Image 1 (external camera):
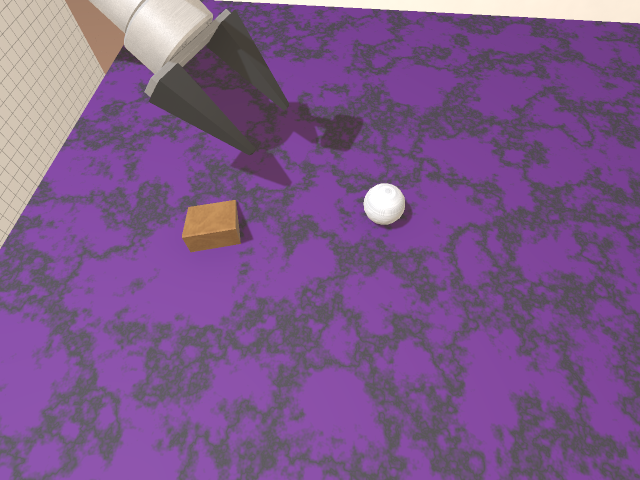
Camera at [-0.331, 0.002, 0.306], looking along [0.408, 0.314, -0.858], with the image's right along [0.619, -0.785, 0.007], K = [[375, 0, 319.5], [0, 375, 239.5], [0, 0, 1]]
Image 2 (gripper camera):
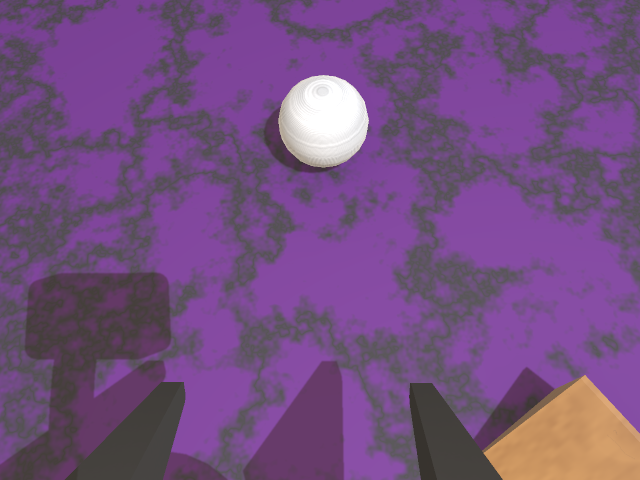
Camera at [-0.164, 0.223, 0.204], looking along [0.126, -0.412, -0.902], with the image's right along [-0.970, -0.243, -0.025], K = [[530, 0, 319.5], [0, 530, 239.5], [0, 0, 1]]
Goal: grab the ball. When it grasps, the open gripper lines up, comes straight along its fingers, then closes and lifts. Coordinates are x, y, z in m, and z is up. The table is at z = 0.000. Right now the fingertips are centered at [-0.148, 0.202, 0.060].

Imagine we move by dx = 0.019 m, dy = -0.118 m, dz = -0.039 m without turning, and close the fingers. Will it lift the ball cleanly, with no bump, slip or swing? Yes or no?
Yes

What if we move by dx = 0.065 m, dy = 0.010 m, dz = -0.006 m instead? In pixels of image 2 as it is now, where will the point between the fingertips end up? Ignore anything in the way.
[66, 372]

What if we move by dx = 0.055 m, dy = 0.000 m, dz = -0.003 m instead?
[111, 344]

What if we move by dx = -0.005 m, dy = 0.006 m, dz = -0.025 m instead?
[314, 427]

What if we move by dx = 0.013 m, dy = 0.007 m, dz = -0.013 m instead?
[248, 411]

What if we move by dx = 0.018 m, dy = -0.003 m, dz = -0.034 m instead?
[254, 384]

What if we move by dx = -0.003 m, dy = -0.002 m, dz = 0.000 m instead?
[310, 386]

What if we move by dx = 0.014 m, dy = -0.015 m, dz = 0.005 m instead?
[262, 319]
